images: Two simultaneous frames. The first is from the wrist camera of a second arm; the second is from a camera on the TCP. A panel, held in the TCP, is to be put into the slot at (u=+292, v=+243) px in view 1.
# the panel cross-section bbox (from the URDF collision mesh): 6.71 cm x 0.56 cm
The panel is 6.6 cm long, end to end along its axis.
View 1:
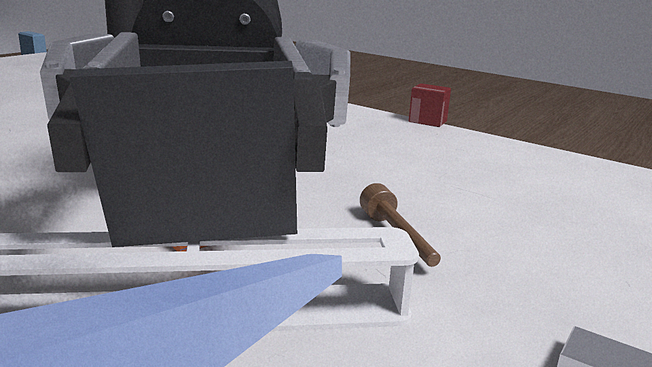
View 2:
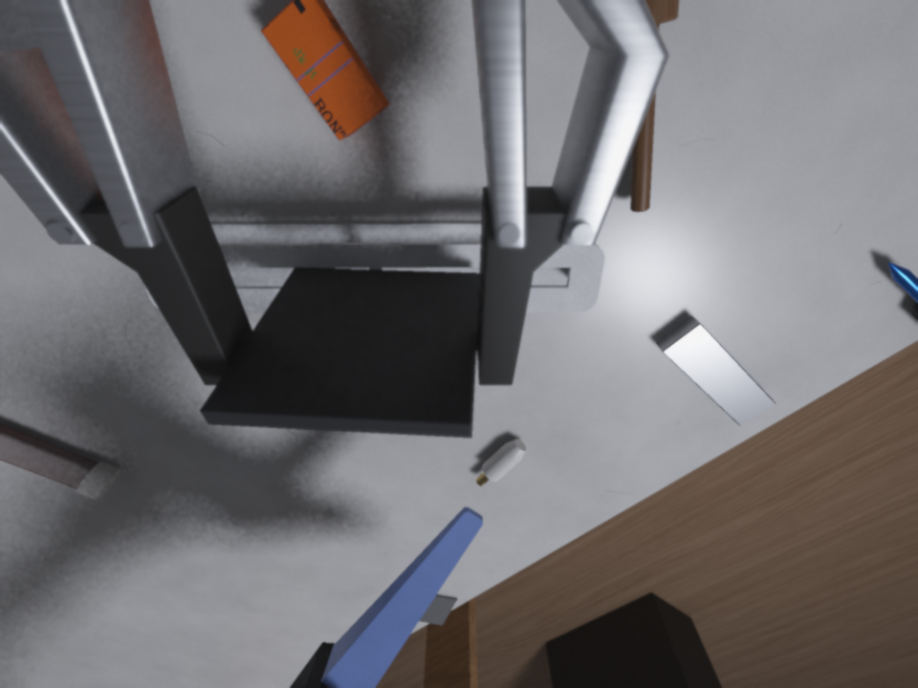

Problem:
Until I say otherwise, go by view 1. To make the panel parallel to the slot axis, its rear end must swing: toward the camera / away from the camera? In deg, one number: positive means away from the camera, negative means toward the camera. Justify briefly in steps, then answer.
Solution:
If it were straight, the panel would be seen about 63° from end-on
It's seen about 52° from end-on
Its rear end leans 63 - 52 = 11° toward the camera, so its leading end points away from the camera
Final answer: 11
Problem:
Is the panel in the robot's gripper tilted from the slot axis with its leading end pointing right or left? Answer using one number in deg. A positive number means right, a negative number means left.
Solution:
4
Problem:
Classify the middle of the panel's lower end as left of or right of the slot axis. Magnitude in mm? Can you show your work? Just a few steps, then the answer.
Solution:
Leading end at x=206, y=236, slot at x=292, y=243
Gap along the axis ≈ 2.8 mm
Pushed straight in, it lands at x=206, y=243
Its miss has a component of 85.9 px left
Scale that way ≈ 2.68 px/mm
Offset = 85.9 / 2.68 = 32.1 mm
Final answer: left, 32.1 mm
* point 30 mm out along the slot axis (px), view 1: x=295, y=169
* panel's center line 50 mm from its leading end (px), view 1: x=190, y=115
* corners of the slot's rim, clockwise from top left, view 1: x=199, y=240, x=380, y=237, x=384, y=246, x=198, y=250
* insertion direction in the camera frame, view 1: [-0.05, 0.93, 0.37]
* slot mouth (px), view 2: x=475, y=277
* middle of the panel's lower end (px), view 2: x=387, y=276
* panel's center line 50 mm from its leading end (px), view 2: x=352, y=376
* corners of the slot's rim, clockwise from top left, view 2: x=380, y=268, x=570, y=267, x=567, y=287, x=382, y=288
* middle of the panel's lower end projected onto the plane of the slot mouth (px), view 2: x=388, y=273
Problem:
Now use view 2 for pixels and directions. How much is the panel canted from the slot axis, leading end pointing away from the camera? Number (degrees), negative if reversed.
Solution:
-12
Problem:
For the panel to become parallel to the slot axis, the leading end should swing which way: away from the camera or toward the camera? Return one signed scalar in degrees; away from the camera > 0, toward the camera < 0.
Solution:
12
